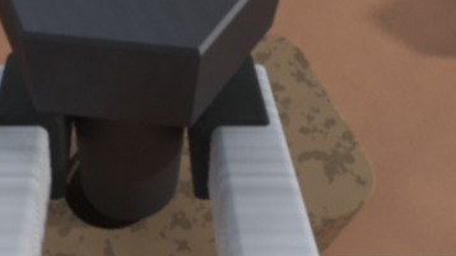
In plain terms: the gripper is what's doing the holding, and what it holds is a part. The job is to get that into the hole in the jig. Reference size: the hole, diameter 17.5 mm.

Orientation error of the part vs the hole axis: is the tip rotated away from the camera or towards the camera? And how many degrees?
towards, 1°
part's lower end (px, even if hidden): (129, 179)
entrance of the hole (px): (110, 183)
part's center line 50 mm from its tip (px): (129, 12)
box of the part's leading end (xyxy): [92, 146, 166, 214]
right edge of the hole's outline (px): (158, 187)
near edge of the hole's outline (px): (105, 229)
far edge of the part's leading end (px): (132, 146)
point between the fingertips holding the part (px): (129, 90)
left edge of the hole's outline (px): (62, 178)
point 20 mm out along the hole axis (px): (113, 135)
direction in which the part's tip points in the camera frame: [0.00, 0.53, 0.85]
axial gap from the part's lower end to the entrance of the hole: 2 mm
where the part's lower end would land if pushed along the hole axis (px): (129, 183)
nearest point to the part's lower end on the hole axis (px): (110, 178)
